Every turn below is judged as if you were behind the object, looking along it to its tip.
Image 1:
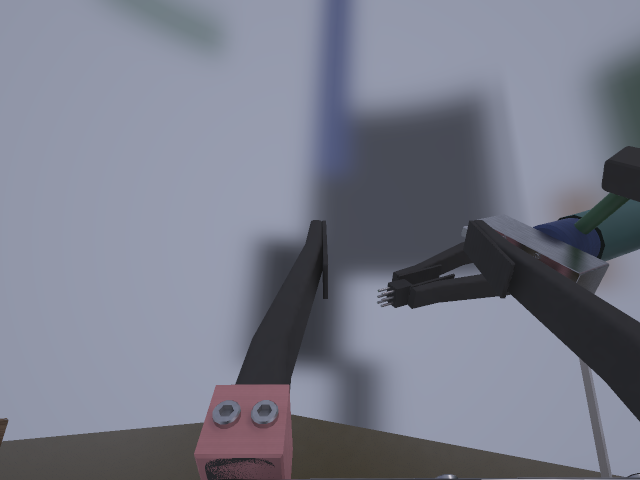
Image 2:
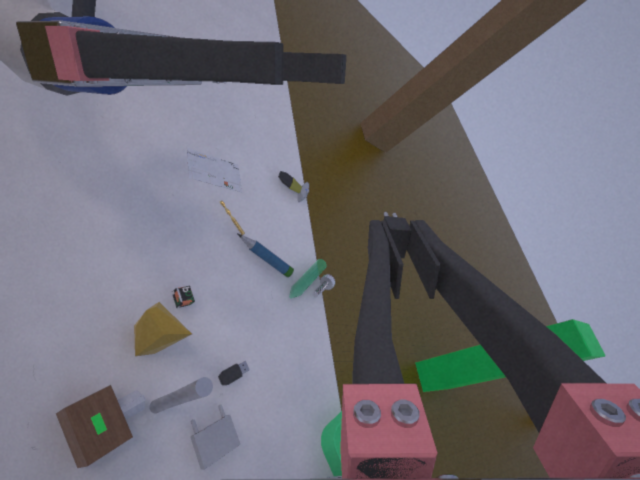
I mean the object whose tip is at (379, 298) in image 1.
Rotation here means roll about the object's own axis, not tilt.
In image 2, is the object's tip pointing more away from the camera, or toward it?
away
